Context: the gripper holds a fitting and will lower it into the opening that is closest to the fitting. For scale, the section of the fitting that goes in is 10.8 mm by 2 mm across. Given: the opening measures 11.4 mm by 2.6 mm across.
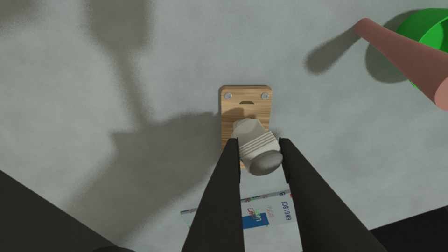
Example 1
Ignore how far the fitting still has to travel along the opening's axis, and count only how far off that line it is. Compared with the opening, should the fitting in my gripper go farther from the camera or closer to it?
It should go closer to the camera.

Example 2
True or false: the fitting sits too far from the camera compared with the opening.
True

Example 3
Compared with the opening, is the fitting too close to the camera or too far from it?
Too far

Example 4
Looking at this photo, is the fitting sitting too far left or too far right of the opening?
It's sitting too far left.

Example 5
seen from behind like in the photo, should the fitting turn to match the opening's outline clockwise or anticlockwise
clockwise

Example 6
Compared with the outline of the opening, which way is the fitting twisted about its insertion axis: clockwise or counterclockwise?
It's twisted counterclockwise.

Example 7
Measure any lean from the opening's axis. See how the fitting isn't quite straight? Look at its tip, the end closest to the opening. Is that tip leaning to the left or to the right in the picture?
Left

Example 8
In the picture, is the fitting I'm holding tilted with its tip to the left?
Yes
